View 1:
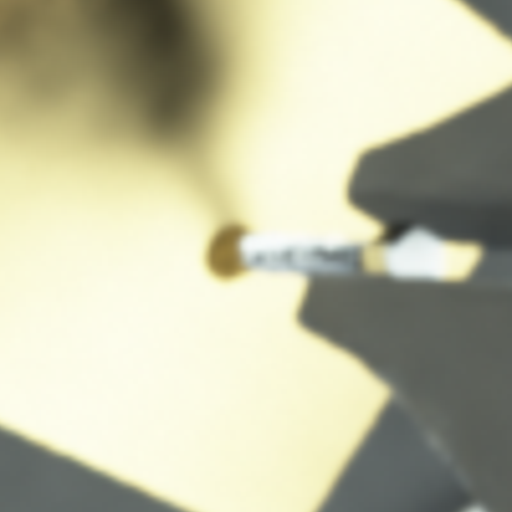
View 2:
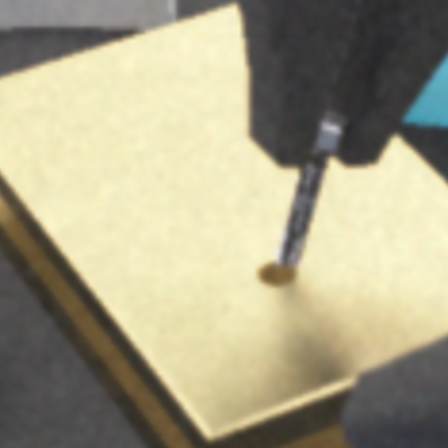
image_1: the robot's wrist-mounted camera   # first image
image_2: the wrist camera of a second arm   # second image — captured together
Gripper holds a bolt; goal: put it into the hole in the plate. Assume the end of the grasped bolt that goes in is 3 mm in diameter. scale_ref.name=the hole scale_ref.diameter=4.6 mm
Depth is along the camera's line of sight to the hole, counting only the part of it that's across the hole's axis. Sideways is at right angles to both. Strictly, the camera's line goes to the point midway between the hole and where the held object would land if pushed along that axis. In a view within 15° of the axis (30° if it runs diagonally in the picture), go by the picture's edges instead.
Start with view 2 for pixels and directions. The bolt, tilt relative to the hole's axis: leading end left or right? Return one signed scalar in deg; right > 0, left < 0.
-16.8
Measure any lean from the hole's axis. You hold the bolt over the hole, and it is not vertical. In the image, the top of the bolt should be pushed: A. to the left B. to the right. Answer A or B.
A
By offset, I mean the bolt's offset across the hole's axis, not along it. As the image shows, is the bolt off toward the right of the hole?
Yes
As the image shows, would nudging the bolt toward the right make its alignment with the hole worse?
Yes
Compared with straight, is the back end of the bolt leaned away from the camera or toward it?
Away from the camera
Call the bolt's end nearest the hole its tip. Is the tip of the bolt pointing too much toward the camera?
Yes
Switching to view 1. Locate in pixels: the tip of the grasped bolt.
[257, 253]
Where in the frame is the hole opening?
[231, 253]
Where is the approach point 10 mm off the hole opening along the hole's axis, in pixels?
[296, 303]
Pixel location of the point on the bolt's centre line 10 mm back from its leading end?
[346, 259]
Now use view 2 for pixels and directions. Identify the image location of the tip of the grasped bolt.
[287, 261]
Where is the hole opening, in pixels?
[276, 273]
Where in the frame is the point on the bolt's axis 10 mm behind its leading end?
[310, 179]
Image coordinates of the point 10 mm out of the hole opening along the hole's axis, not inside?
[272, 198]
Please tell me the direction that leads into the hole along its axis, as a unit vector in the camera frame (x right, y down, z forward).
[0.02, 0.70, 0.71]
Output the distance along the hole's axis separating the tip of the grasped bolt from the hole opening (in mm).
1.7
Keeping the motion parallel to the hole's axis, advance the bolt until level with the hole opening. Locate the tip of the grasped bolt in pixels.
[288, 273]
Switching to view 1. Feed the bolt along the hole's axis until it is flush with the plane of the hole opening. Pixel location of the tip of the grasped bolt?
[246, 245]
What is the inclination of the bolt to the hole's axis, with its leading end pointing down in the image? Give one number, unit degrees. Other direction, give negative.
18.8
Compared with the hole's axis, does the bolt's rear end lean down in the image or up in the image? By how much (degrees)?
18.8° up
